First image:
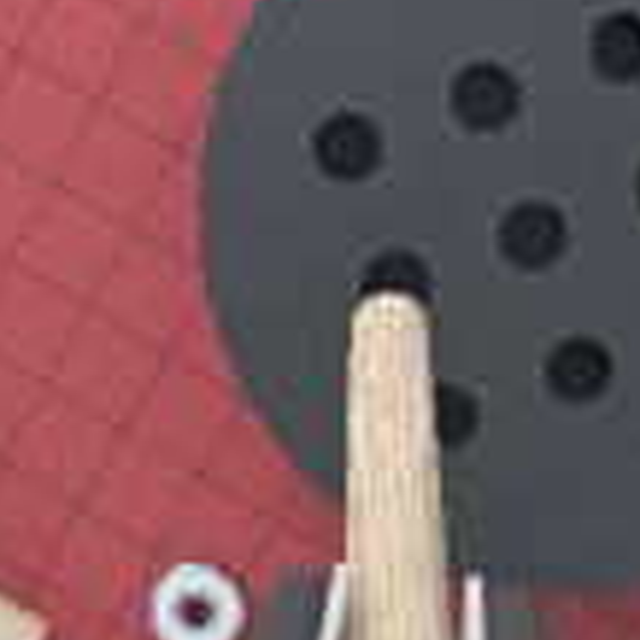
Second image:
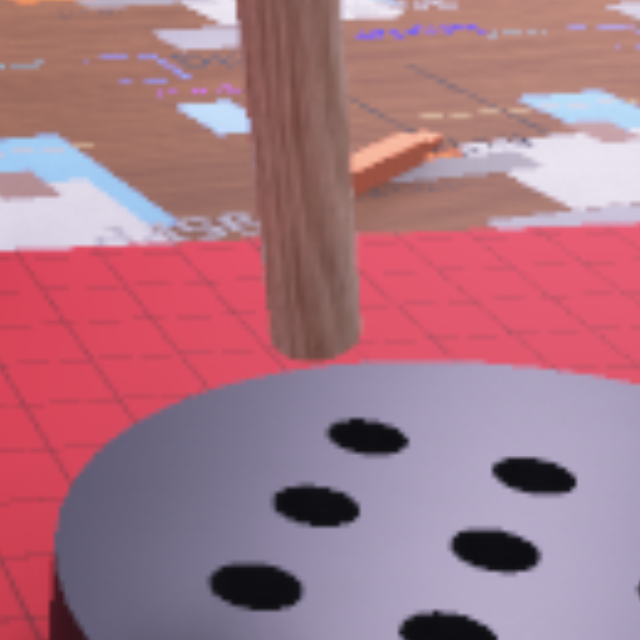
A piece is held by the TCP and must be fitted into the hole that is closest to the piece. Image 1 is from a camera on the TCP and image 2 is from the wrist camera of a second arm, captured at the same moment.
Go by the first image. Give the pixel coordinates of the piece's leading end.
(389, 328)
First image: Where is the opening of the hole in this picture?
(396, 283)
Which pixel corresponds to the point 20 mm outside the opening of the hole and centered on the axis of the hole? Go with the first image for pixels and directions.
(393, 296)
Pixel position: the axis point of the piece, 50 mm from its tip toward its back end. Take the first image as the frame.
(395, 534)
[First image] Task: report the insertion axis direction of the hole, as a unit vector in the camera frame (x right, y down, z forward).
[0.02, -0.12, 0.99]
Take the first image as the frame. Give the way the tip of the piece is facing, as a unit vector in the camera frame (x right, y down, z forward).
[-0.02, -0.45, 0.89]
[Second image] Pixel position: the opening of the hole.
(316, 505)
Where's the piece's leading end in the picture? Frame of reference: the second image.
(315, 332)
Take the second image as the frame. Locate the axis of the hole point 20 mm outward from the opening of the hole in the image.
(335, 358)
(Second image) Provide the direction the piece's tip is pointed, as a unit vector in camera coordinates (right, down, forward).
[0.14, 0.69, 0.71]
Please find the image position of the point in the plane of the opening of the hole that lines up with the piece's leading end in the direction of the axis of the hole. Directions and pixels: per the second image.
(292, 514)
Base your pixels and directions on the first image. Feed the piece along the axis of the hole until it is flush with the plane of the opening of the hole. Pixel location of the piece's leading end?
(393, 309)
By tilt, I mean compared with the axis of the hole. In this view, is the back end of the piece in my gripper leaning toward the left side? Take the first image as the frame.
No
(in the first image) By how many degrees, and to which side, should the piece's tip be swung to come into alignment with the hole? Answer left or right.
2 degrees, right
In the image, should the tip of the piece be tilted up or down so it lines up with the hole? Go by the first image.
down
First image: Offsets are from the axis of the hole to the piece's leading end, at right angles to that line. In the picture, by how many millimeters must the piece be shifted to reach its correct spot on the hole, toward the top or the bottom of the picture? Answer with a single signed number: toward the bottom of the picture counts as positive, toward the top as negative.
-4.2 mm
